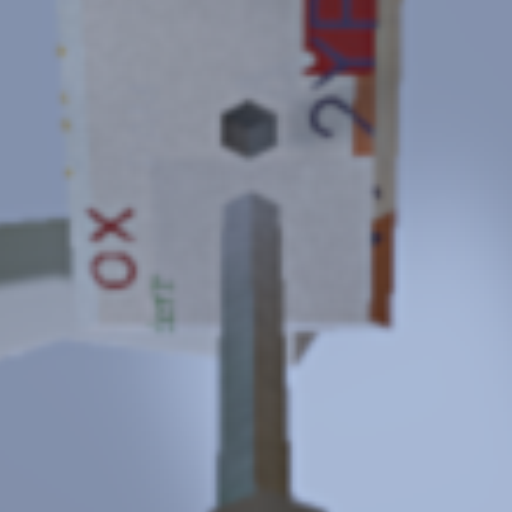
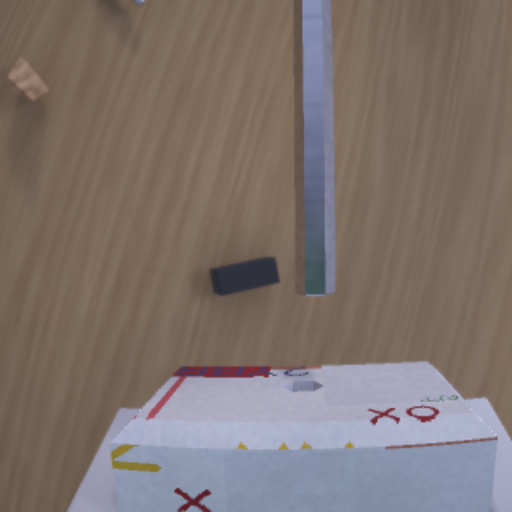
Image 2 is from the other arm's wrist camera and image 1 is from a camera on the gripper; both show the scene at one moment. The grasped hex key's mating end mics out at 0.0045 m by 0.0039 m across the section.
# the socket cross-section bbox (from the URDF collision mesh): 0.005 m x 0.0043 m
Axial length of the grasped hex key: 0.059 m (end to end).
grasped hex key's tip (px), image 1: (250, 217)
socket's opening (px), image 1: (248, 129)
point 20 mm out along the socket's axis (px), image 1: (249, 262)
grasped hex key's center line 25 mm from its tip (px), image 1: (253, 435)
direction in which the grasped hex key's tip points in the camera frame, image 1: [-0.02, -0.40, 0.92]
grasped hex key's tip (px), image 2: (315, 294)
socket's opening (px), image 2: (303, 386)
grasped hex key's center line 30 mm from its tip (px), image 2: (312, 39)
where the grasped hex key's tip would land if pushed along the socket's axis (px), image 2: (316, 385)
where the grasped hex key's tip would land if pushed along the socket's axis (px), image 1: (250, 149)

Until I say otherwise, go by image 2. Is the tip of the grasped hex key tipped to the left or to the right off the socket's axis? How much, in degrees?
left, 1.0°

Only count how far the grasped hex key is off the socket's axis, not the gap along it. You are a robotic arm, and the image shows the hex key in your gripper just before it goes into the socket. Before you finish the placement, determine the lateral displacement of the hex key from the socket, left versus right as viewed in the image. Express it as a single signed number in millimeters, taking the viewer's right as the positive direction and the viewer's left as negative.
+1.6 mm

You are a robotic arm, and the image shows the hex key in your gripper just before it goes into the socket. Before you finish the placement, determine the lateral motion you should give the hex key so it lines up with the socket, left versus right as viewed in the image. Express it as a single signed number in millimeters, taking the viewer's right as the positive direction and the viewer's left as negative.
-1.6 mm
